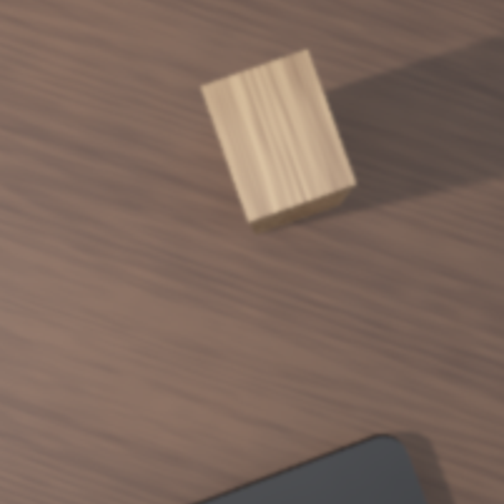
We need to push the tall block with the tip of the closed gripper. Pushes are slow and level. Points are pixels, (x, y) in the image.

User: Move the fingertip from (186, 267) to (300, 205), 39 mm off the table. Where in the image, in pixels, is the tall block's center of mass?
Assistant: (278, 152)

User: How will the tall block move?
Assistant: It slides, and turns counterclockwise by about 30° (seen from above).
